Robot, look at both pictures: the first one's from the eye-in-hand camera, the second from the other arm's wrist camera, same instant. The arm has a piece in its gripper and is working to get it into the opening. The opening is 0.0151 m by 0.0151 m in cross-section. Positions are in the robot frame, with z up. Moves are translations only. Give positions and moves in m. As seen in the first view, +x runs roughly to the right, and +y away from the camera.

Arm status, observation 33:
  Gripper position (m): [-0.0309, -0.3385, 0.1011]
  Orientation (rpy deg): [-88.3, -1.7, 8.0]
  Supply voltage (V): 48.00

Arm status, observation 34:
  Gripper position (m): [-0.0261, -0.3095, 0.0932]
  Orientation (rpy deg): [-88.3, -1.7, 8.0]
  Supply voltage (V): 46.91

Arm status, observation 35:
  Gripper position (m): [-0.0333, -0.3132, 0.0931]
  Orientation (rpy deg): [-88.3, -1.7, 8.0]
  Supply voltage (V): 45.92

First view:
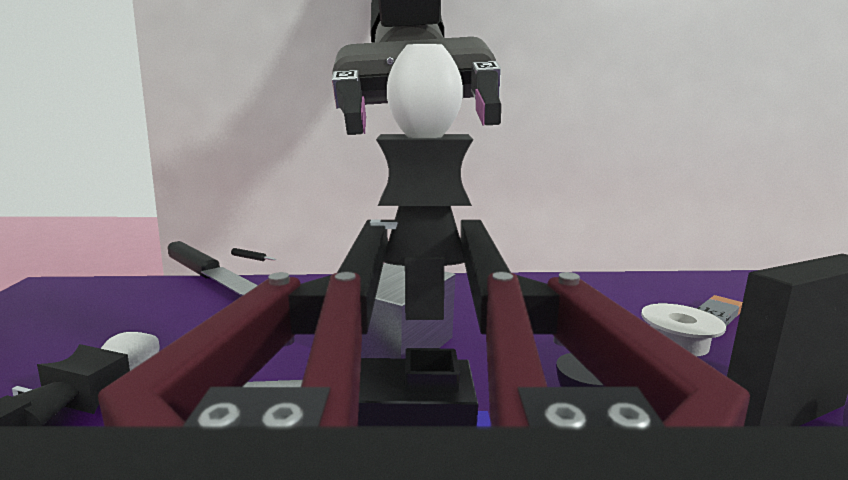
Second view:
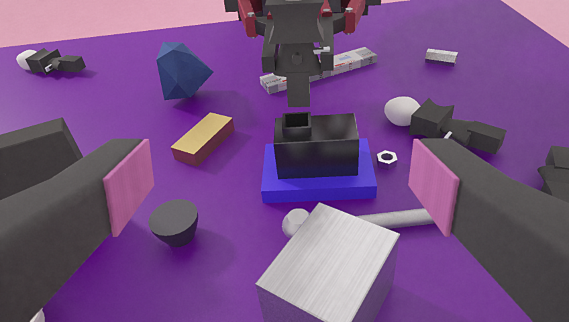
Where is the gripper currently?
[-0.0333, -0.3132, 0.0931]
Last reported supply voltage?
45.92 V
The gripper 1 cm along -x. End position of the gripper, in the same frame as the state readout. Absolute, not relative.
[-0.0433, -0.3132, 0.0931]
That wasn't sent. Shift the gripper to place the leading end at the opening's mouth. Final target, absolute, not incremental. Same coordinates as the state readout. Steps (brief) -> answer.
Now at [-0.0333, -0.3132, 0.0931]
Move by [0.0036, -0.0041, -0.0164]
x: -0.0333 + 0.0036 = -0.0297
y: -0.3132 - 0.0041 = -0.3173
z: 0.0931 - 0.0164 = 0.0767
Final answer: [-0.0297, -0.3173, 0.0767]
